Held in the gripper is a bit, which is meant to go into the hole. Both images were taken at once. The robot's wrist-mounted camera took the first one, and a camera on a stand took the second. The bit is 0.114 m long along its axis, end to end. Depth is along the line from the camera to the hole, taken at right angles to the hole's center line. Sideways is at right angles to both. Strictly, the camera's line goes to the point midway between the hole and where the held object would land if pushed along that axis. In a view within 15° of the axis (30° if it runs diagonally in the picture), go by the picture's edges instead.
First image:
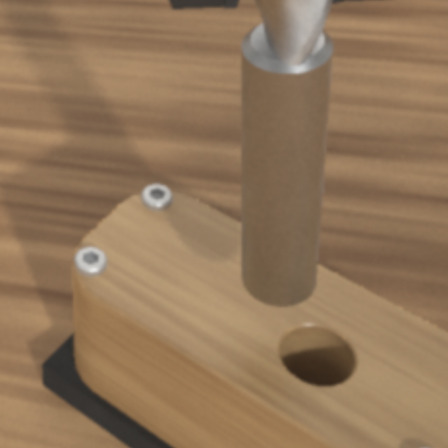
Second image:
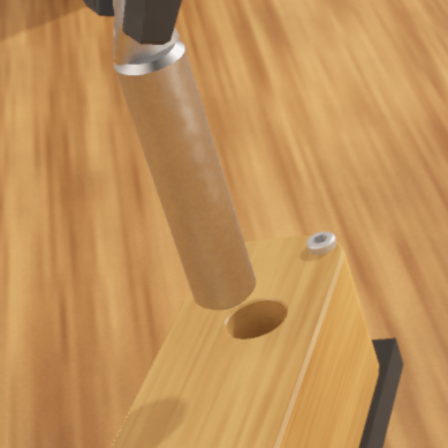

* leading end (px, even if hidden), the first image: (278, 282)
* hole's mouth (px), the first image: (317, 354)
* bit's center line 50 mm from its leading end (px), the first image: (286, 45)
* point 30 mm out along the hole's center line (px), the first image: (344, 233)
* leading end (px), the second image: (226, 293)
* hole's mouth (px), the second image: (255, 318)
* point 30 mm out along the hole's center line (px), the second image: (210, 186)
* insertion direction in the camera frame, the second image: [0.24, 0.85, 0.47]
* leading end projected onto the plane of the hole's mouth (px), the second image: (245, 346)
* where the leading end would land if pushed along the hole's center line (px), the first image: (270, 328)
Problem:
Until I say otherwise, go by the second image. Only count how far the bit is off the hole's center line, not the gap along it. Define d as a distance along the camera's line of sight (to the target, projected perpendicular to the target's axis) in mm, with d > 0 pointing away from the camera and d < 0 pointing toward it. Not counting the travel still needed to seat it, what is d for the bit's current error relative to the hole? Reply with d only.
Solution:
-7.8
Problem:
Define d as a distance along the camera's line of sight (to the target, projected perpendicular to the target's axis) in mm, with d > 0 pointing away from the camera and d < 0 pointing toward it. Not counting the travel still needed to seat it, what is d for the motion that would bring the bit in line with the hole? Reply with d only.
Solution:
7.8
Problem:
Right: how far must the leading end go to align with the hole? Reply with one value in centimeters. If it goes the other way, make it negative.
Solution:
0.36
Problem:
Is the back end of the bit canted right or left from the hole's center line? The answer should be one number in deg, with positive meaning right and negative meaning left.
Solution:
1
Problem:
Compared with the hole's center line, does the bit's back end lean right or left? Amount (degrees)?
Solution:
right, 1°
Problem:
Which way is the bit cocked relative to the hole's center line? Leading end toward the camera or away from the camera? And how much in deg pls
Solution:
away, 5°
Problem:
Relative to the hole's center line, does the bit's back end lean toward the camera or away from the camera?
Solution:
toward
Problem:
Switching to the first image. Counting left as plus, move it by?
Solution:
-8.1 mm
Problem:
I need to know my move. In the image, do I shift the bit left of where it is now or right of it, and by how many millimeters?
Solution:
Right of it, 8.1 mm
